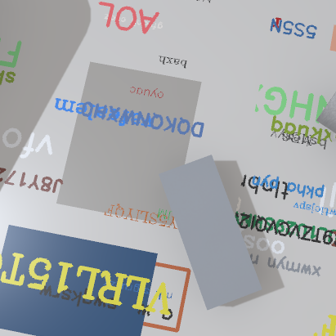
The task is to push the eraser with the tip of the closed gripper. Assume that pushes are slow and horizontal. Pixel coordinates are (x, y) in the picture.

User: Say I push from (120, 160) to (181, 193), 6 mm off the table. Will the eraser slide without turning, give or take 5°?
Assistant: No.
